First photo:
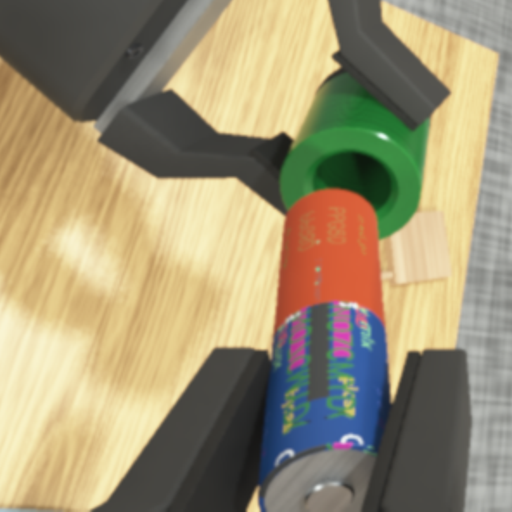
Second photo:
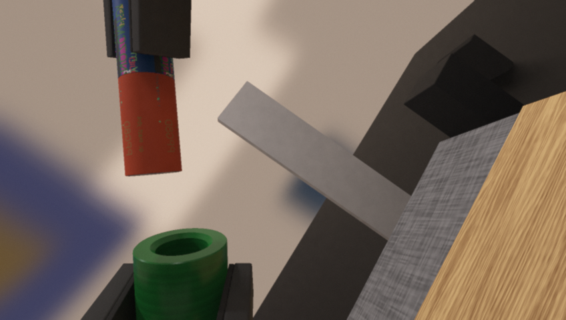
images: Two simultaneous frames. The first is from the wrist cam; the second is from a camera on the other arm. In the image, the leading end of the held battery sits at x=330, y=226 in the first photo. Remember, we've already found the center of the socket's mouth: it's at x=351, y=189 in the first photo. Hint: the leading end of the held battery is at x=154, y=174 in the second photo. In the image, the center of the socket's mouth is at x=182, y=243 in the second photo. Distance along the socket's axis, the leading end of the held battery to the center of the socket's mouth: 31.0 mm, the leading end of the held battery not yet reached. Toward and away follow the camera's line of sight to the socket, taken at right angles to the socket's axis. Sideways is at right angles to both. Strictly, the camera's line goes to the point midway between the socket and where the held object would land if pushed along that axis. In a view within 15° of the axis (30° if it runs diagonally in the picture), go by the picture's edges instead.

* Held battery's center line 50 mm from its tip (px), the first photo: x=330, y=392
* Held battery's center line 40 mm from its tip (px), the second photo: x=147, y=76
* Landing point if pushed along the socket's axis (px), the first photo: x=351, y=158
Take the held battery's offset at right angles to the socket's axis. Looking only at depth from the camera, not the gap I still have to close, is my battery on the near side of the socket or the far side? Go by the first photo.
It's on the near side.
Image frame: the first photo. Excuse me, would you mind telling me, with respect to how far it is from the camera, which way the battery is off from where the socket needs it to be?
Too near the camera
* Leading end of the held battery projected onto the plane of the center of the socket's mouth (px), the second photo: x=158, y=248
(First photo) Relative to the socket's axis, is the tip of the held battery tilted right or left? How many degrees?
Left, 10°
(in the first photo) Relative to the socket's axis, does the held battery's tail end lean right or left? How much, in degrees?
Right, 10°
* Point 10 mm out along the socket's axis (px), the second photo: x=181, y=220
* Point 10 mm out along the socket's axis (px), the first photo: x=345, y=209
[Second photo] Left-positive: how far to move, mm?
-9.5 mm
